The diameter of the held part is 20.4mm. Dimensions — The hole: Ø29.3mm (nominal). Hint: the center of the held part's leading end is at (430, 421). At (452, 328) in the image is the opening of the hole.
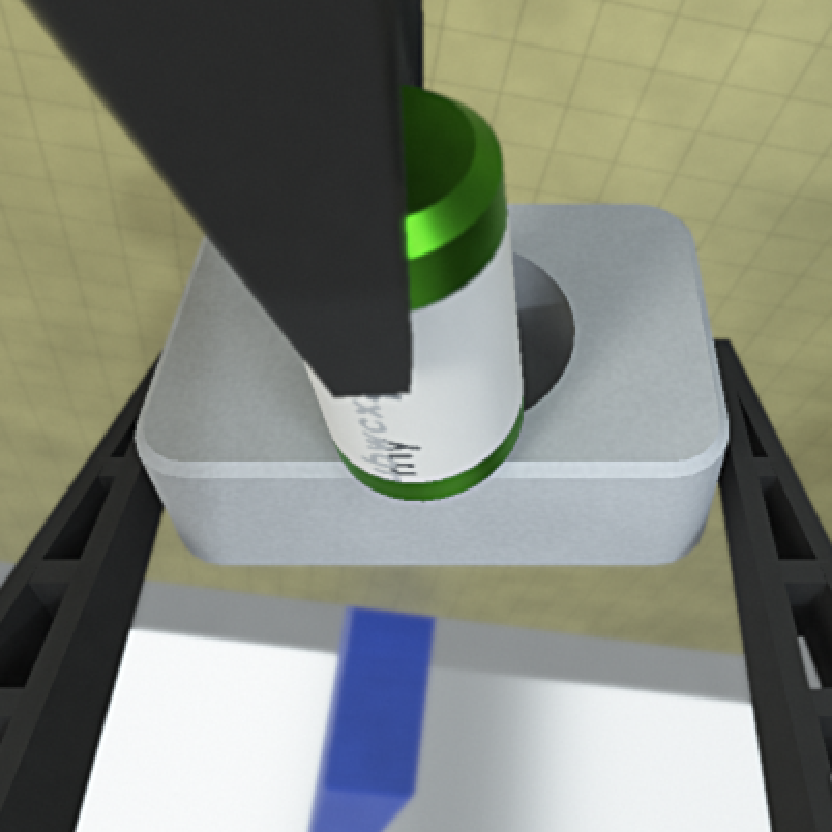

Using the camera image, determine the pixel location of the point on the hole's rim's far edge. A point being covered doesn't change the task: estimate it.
(443, 242)
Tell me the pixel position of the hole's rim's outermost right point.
(573, 315)
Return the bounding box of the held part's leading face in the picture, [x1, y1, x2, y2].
[355, 358, 505, 491]
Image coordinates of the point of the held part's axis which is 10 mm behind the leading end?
(419, 368)
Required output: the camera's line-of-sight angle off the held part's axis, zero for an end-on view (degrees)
32°
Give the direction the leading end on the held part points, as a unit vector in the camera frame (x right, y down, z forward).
[0.05, 0.70, 0.72]
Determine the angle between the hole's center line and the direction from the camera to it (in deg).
40°
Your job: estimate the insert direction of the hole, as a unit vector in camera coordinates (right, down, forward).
[0.00, 0.74, 0.67]
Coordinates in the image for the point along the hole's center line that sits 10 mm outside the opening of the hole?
(448, 271)
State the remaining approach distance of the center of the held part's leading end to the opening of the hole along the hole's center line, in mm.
1.0 mm
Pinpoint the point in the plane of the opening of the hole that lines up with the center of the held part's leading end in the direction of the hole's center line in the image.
(431, 426)
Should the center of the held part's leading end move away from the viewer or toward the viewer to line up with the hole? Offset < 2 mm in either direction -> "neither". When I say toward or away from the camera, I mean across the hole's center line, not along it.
away
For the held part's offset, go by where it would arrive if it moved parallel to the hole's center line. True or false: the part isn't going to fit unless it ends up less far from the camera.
False
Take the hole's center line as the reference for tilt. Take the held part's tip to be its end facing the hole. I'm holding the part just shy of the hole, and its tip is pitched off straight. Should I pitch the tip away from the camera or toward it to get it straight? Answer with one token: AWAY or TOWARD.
TOWARD
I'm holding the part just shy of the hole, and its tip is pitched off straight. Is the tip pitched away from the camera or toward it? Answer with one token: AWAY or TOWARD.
AWAY
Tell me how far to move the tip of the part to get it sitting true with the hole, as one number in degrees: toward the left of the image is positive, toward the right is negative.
3°
